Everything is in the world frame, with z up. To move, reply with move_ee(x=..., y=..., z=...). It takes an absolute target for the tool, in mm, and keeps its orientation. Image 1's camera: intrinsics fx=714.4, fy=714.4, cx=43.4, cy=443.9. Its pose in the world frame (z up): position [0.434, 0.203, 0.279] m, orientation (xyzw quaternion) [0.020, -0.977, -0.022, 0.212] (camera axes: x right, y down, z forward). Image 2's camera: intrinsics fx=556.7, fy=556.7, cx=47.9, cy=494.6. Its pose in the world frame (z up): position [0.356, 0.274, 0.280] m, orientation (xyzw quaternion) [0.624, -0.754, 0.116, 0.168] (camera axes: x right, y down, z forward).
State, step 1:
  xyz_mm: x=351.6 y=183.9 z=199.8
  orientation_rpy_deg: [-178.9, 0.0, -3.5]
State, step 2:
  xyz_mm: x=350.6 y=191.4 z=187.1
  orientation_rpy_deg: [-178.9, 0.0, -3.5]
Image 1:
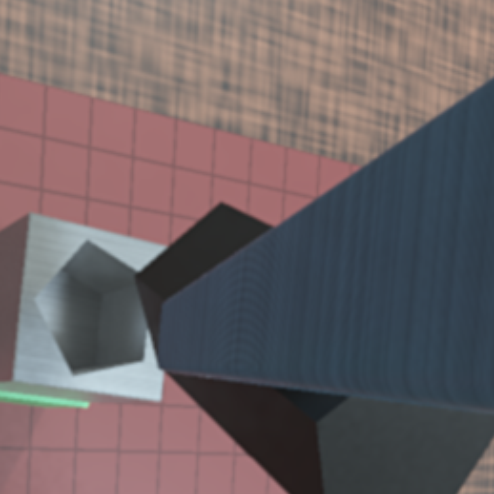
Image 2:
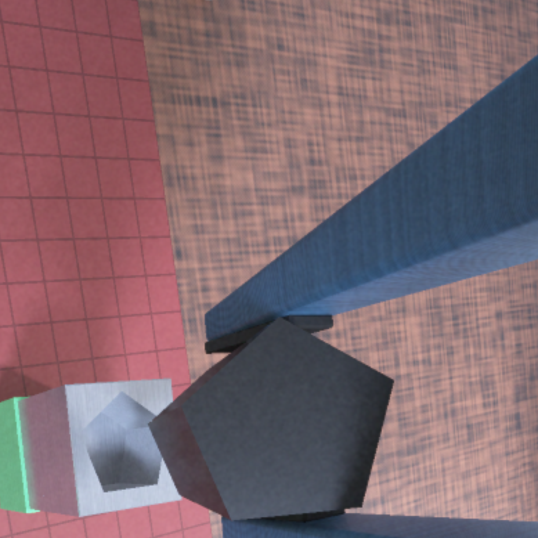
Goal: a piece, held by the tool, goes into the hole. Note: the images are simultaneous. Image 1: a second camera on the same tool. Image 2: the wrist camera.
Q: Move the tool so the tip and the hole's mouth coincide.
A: move_ee(x=350.5, y=189.8, z=142.0)

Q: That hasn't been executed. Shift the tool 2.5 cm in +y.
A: move_ee(x=350.6, y=216.4, z=187.1)

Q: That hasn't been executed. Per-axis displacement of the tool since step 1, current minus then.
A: x=-1.0 y=7.5 z=-12.7
